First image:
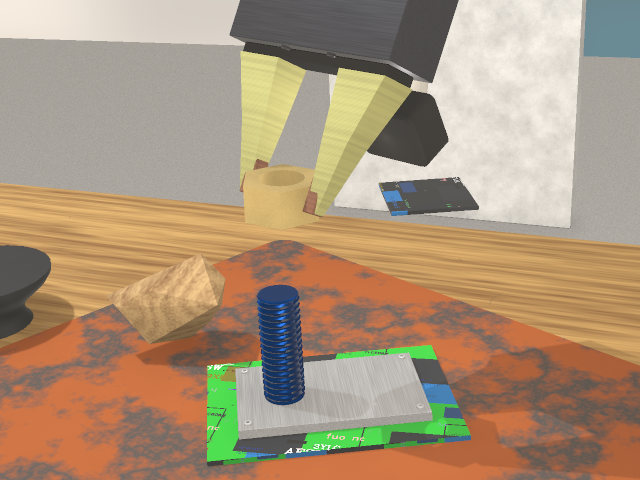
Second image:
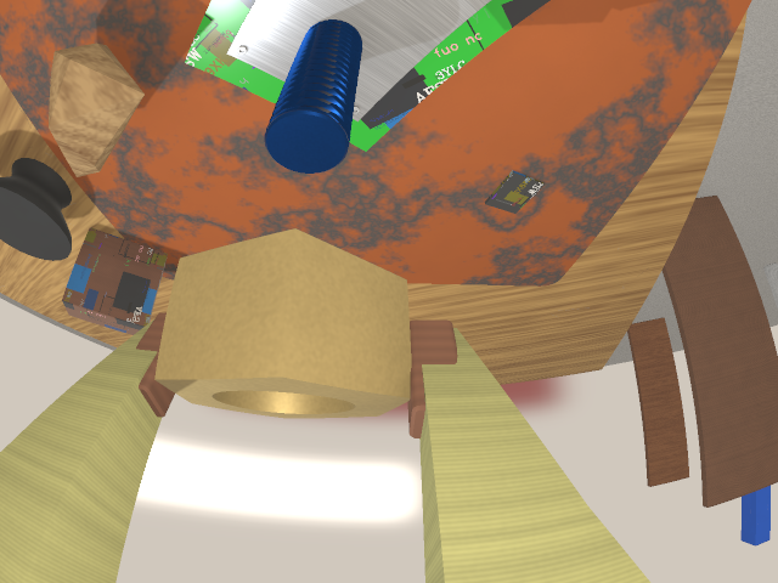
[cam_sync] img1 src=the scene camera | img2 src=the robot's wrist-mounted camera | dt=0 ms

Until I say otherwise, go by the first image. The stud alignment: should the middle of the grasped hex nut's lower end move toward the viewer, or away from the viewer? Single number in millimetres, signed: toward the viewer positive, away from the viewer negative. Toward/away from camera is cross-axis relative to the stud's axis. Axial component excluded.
-0.8
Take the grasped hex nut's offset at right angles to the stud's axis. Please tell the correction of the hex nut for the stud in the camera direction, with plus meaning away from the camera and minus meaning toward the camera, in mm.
+0.8 mm
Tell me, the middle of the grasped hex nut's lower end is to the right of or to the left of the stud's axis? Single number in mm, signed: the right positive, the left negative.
5.6
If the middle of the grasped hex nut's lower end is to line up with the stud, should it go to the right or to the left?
left
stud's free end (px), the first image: (277, 293)
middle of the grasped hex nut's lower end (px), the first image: (282, 214)
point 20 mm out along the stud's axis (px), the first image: (275, 259)
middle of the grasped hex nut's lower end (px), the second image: (291, 296)
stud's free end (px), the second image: (305, 145)
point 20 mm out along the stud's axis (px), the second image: (293, 201)
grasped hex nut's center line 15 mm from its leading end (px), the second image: (285, 374)
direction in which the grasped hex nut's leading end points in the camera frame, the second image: [-0.03, -0.90, 0.44]
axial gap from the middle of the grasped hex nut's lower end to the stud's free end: 46.2 mm
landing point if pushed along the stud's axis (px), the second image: (319, 134)
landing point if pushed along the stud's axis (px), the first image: (287, 292)
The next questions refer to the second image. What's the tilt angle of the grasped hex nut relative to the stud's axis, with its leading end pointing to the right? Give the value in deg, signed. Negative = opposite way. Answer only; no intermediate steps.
-1.9
